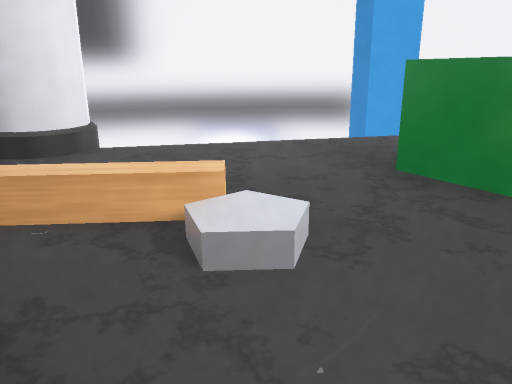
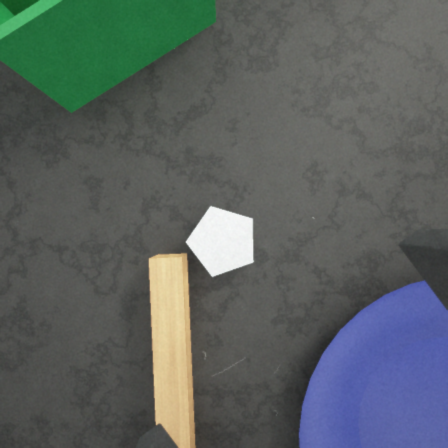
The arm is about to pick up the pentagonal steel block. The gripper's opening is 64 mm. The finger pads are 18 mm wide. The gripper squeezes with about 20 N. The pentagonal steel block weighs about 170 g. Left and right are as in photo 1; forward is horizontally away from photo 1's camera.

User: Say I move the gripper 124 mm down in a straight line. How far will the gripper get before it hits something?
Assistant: All the way
